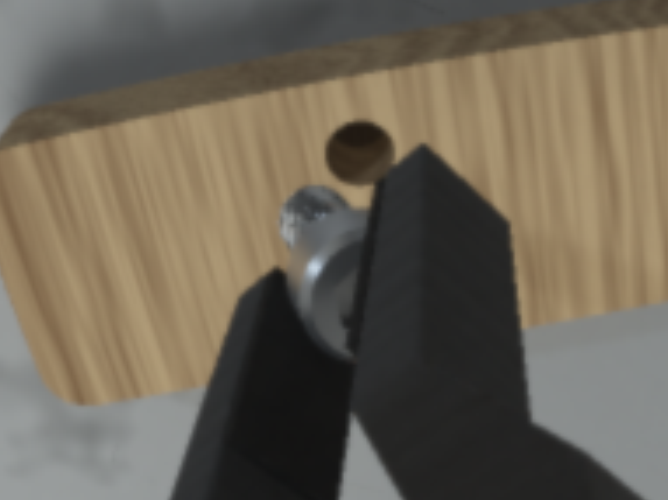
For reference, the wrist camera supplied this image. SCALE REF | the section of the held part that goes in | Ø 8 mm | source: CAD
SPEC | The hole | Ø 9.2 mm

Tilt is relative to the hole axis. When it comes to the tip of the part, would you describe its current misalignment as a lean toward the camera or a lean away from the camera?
Away
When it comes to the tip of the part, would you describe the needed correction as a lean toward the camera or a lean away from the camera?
Toward
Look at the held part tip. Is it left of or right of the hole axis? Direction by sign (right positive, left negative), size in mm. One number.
-5.7
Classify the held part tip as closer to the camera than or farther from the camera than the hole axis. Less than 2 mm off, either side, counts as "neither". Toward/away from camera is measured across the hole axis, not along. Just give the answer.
Closer
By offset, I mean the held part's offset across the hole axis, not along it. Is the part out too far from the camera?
No
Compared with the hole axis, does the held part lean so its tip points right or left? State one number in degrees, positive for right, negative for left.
-11
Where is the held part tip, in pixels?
(313, 219)
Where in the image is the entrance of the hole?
(360, 153)
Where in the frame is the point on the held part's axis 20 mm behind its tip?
(354, 273)
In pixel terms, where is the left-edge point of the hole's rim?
(324, 155)
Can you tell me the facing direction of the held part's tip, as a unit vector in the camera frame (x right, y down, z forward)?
[-0.34, -0.31, 0.89]
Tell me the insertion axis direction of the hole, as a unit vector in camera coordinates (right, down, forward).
[-0.15, -0.50, 0.86]
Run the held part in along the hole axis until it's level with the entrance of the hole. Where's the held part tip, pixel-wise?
(315, 138)
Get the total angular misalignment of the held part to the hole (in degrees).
15°
